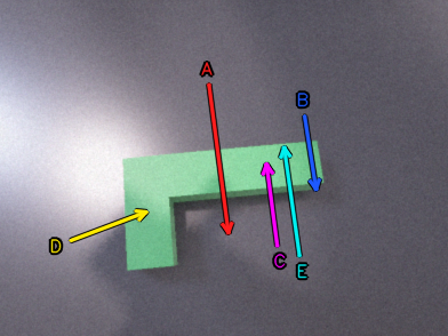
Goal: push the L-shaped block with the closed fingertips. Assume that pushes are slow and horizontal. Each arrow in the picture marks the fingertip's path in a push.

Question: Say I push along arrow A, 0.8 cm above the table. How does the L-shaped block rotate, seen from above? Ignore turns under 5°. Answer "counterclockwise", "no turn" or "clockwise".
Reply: clockwise
